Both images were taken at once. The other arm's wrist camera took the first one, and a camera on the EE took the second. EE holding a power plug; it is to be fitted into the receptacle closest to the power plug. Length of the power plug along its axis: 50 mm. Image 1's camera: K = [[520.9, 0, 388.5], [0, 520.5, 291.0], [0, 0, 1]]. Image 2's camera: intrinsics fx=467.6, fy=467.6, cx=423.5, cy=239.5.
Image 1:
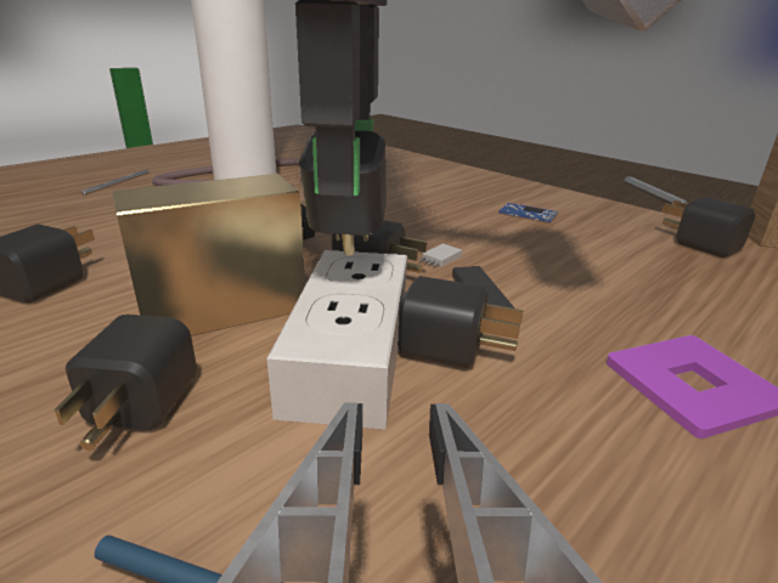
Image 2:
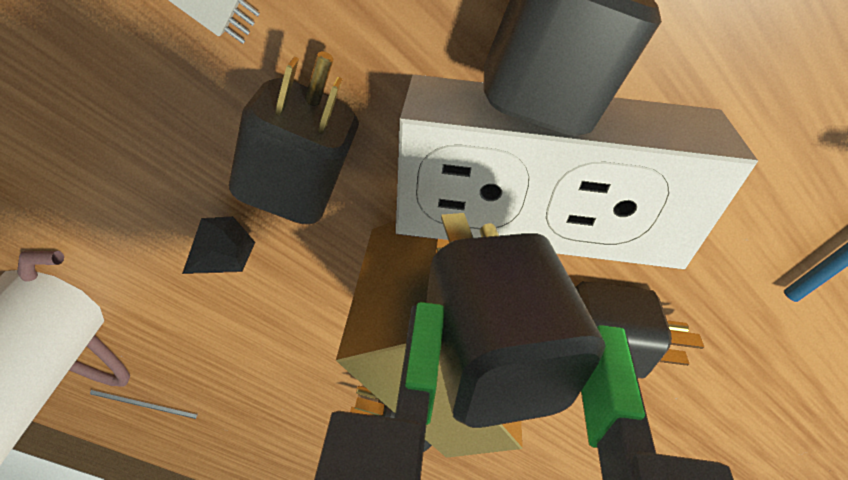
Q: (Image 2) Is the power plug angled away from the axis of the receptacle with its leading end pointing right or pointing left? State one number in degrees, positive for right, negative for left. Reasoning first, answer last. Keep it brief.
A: Leading end at (467, 230)
50 mm back along its center line: (529, 393)
If it were straight, that would be at (457, 393)
The difference has a component of 72.8 px right
At about 4.87 px/mm, that's 72.8 / 4.87 = 14.9 mm
Its rear end leans asin(14.9 / 50) = 17° that way, so its leading end points left
Final answer: -17

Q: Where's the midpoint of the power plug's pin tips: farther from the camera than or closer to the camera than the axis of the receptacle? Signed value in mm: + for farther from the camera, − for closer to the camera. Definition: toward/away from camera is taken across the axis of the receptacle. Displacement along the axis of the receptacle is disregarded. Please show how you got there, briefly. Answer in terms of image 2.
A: Image 2: leading end at (467, 230), receptacle at (471, 190)
Image 1: leading end at (351, 244), receptacle at (360, 270)
Let g be the gap along the axis, d the offset away from image 2's camera, and s the offset to the right in image 2
s ≈ -0.5 mm
In image 2 it looks 11.3 mm out along the axis: 0.61 g + 0.79 d = 11.3
In image 1 it looks 12.1 mm out along the axis: 0.9 g + 0.02 d - 0.43 s = 12.1
Solving: g = 13.1 mm, d = 4.2 mm
Final answer: 4.2

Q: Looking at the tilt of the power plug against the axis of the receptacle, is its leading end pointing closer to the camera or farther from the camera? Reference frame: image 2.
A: Closer

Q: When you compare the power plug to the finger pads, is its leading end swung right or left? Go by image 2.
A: Left
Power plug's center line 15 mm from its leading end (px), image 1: (348, 218)
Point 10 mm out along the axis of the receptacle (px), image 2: (469, 211)
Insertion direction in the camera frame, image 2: [0.11, -0.69, 0.72]
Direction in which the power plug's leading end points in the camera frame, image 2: [-0.20, -0.70, 0.69]
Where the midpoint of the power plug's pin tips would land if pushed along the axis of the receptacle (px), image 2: (468, 201)
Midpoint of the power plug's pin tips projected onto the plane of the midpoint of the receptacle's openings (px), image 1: (351, 270)

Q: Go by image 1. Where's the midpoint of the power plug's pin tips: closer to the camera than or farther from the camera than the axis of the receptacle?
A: Farther

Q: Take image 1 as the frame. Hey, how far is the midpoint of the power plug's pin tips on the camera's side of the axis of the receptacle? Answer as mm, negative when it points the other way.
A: -0.8
